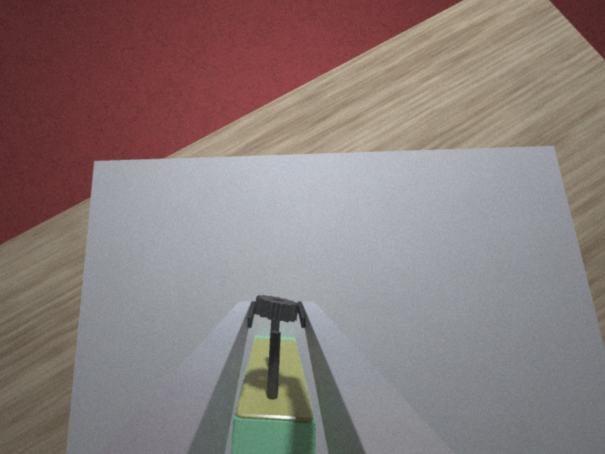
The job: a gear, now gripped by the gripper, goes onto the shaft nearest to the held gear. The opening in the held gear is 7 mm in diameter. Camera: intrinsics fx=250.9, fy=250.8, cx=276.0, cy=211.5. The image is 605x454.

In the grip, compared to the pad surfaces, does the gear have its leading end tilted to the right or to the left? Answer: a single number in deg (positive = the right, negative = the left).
-10.2
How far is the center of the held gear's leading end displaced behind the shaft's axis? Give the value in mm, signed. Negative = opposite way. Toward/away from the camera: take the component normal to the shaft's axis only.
-5.8
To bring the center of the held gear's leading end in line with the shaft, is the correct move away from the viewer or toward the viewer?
away
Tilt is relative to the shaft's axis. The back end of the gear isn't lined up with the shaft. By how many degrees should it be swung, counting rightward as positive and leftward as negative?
-7.2°
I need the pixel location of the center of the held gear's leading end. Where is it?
(275,315)
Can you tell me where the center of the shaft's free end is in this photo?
(275,332)
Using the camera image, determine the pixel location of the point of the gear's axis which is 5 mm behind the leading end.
(276,306)
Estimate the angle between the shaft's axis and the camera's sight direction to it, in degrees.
74.7 degrees
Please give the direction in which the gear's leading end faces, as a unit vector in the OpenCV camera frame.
[-0.18, 0.97, -0.19]
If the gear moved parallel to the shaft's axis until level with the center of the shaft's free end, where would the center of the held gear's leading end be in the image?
(274,334)
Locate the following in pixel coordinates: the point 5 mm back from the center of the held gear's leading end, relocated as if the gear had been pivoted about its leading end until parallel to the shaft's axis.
(275,306)
